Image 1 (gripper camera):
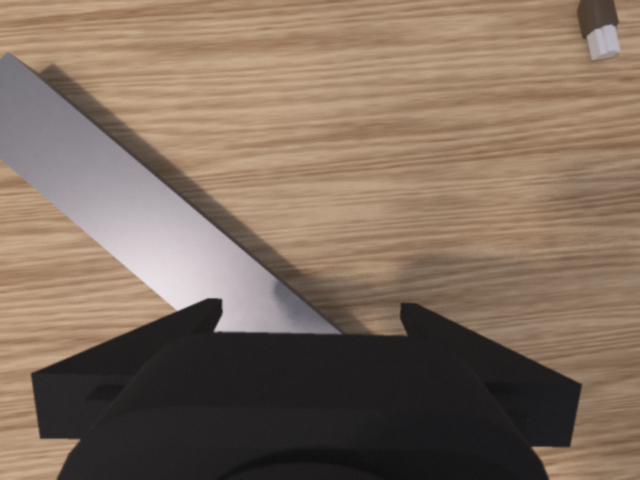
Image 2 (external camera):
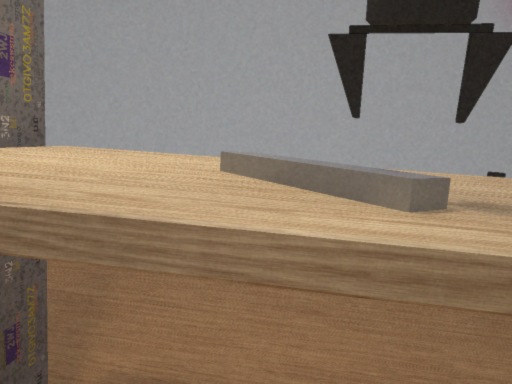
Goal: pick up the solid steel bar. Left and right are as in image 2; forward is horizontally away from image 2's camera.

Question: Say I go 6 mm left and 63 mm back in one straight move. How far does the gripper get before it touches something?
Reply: All the way
